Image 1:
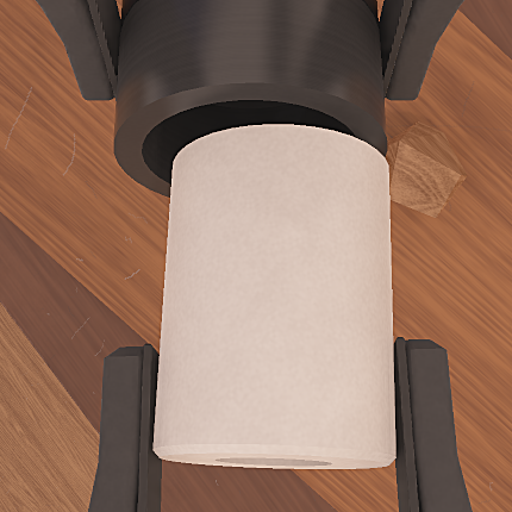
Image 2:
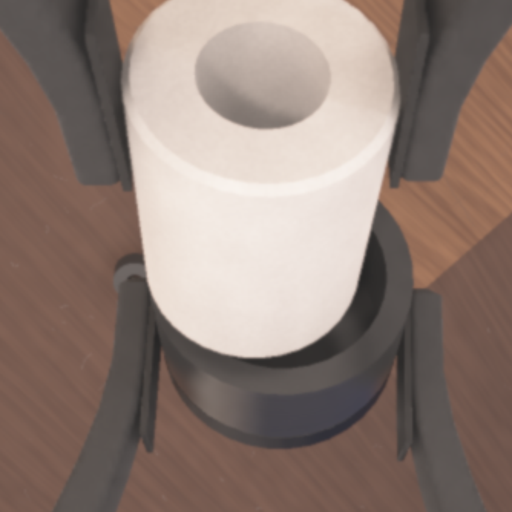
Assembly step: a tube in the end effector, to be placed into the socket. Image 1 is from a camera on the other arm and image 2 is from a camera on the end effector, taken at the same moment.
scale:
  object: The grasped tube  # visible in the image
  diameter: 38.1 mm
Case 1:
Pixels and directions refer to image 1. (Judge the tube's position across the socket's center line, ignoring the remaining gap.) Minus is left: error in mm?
5.2 mm
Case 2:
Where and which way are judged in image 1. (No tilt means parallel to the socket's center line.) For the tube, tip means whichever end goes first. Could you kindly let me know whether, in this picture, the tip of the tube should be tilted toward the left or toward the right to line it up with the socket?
The tip should be tilted toward the left.
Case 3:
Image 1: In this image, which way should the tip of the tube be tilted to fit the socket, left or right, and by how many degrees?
Left, 2 degrees
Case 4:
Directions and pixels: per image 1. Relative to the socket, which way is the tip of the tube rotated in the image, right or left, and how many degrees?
Right, 2 degrees
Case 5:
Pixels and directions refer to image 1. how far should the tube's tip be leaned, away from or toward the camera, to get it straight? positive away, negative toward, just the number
+2°
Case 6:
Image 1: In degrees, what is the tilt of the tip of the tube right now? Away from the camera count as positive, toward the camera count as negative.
-2°
